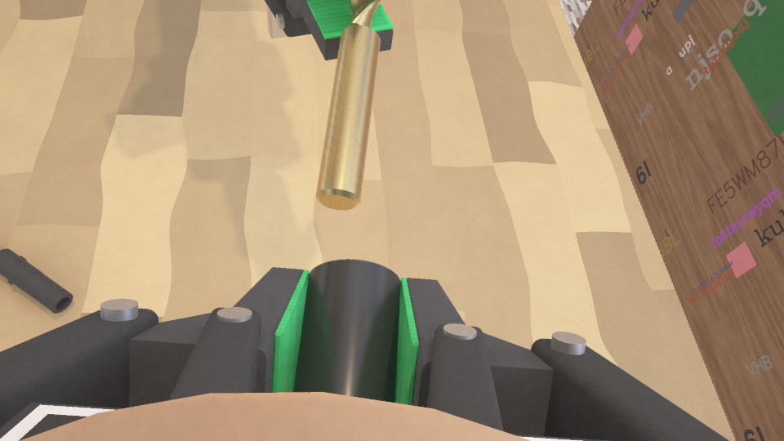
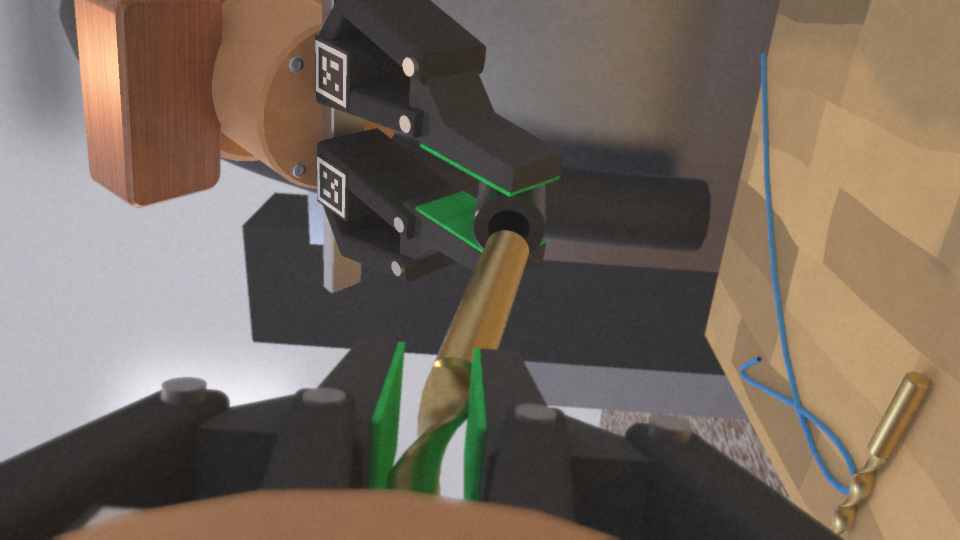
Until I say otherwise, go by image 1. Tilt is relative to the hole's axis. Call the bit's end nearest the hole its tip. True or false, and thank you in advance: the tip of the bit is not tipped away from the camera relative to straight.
False
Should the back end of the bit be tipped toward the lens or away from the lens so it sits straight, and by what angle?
Away from the lens, 9°
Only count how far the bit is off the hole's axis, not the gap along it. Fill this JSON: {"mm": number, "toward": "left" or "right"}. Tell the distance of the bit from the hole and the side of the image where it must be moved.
{"mm": 5.1, "toward": "right"}
